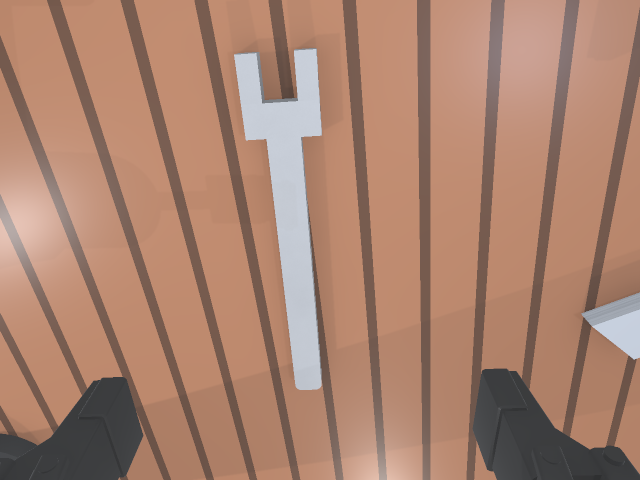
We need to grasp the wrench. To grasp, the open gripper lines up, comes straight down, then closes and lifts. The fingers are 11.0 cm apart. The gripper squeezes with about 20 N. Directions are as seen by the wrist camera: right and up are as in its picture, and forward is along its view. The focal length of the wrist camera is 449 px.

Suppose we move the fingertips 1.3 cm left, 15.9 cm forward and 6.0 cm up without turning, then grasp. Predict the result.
It's held firmly, and lifts cleanly.

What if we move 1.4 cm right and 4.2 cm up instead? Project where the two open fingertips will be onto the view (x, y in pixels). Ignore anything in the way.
(180, 277) and (521, 268)

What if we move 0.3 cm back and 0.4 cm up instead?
(131, 399) and (479, 392)

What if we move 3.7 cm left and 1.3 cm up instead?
(22, 367) and (360, 359)

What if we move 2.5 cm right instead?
(211, 407) and (553, 400)
